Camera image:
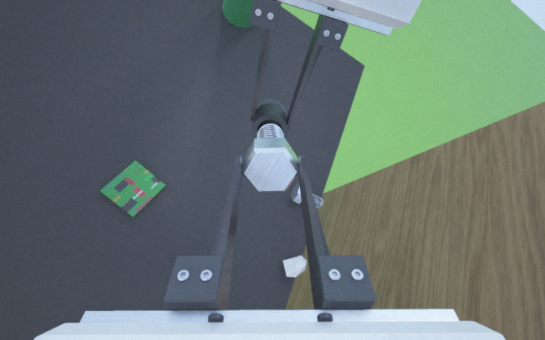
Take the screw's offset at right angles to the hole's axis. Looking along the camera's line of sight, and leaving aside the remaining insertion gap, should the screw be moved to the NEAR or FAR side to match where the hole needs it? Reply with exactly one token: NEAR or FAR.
FAR

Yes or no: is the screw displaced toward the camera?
Yes
